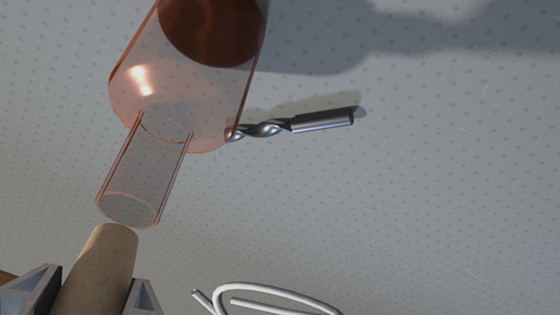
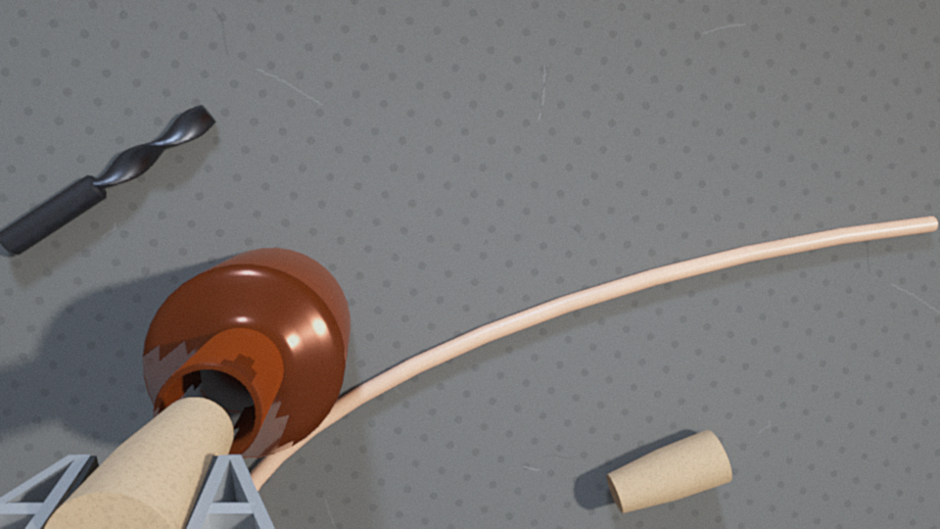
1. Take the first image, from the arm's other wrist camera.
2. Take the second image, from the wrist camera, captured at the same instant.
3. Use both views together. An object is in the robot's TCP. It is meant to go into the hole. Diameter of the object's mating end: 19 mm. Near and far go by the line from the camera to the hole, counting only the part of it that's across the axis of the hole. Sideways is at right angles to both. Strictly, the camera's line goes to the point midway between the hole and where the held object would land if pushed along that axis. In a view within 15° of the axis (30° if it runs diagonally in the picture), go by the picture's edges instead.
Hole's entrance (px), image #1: (127, 211)
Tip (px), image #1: (116, 237)
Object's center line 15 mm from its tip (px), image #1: (101, 277)
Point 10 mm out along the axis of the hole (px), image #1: (115, 236)
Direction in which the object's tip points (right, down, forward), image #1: [0.04, -0.68, 0.73]
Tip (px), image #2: (196, 431)
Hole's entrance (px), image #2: (207, 415)
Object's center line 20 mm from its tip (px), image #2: (161, 481)
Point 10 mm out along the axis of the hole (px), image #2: (197, 429)
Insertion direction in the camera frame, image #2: [-0.13, -0.09, 0.99]
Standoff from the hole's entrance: 0.0102 m
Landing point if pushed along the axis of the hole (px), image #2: (206, 417)
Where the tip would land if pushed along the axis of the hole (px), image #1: (127, 211)

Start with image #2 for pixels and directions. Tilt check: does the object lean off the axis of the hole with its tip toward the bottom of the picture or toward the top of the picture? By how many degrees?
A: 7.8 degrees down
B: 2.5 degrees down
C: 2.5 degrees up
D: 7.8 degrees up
D

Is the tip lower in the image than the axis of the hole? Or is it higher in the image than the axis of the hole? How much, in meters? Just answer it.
Lower, 0.0004 m

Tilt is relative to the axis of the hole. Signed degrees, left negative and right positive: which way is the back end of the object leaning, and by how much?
-5.3°

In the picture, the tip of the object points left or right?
right

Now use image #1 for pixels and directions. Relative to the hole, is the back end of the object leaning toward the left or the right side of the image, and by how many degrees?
Toward the right side, 3.4 degrees
